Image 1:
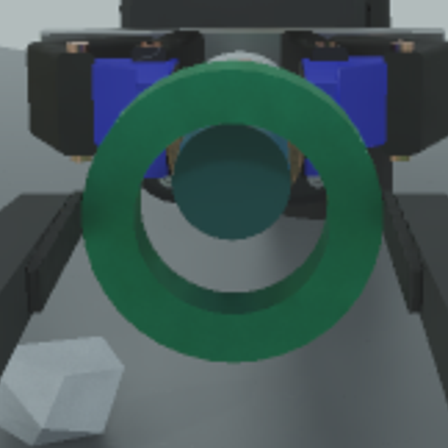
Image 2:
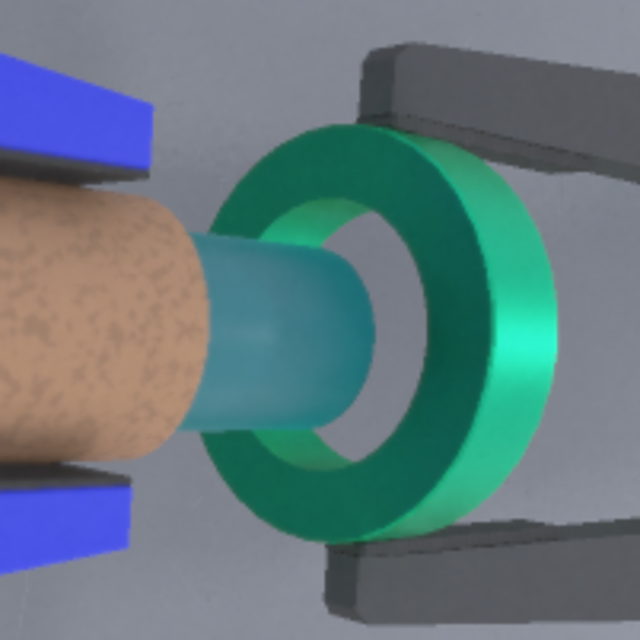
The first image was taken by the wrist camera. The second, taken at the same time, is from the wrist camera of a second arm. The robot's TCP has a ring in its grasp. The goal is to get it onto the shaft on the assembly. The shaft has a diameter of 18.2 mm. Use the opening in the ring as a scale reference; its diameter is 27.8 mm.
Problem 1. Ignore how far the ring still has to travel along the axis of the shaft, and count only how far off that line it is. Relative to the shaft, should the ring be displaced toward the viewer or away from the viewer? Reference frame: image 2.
Toward the viewer

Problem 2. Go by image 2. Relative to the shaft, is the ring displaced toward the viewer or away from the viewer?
Away from the viewer

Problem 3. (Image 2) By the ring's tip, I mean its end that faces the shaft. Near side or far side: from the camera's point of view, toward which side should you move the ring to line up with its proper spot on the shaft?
Near side
